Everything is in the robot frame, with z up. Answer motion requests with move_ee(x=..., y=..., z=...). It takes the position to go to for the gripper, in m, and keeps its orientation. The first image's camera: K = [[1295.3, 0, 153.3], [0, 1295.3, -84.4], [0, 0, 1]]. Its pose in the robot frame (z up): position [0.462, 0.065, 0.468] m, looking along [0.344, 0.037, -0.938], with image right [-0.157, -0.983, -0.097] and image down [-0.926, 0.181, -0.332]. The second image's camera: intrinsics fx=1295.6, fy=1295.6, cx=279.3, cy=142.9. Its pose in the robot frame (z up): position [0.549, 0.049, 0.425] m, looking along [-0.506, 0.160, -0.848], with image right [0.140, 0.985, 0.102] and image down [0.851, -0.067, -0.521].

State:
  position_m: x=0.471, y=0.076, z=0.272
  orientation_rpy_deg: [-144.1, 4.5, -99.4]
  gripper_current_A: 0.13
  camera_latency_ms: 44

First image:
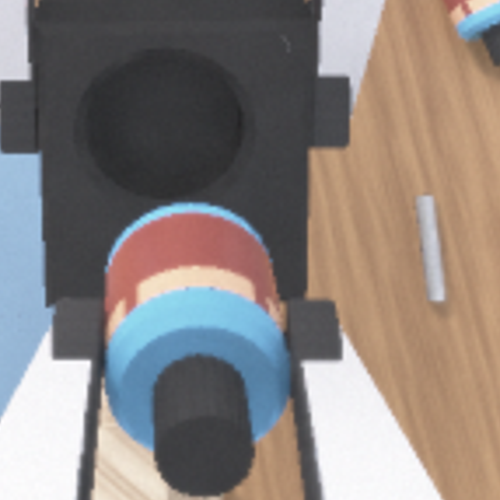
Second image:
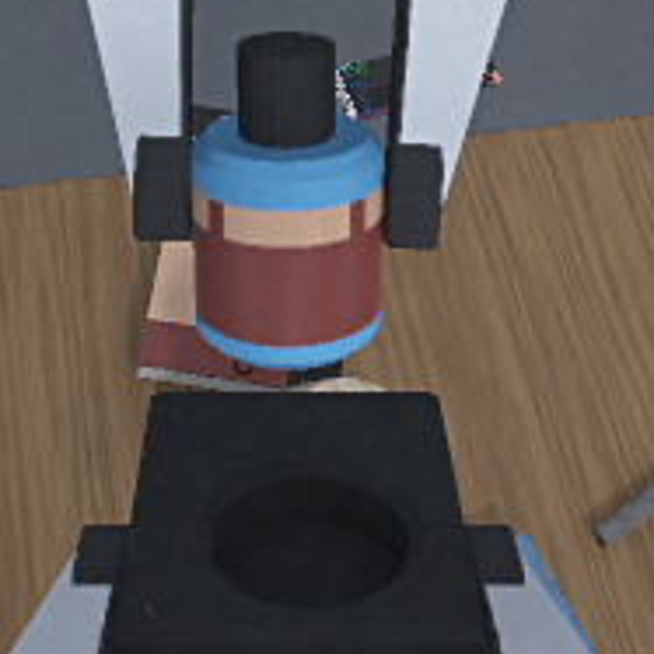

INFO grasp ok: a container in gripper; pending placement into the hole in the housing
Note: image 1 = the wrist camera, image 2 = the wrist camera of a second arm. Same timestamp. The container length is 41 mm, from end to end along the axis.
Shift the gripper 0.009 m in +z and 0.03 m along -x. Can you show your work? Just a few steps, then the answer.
Now at x=0.471, y=0.076, z=0.272
Move by x=-0.030, y=0.000, z=0.009
x: 0.471 - 0.030 = 0.441
y: 0.076 + 0.000 = 0.076
z: 0.272 + 0.009 = 0.281
Answer: move_ee(x=0.441, y=0.076, z=0.281)
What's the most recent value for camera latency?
44 ms
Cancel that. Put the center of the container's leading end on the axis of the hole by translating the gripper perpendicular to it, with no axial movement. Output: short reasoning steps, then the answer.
Now at x=0.471, y=0.076, z=0.272
Move by x=0.009, y=0.001, z=0.007
x: 0.471 + 0.009 = 0.480
y: 0.076 + 0.001 = 0.077
z: 0.272 + 0.007 = 0.279
Answer: move_ee(x=0.480, y=0.077, z=0.279)
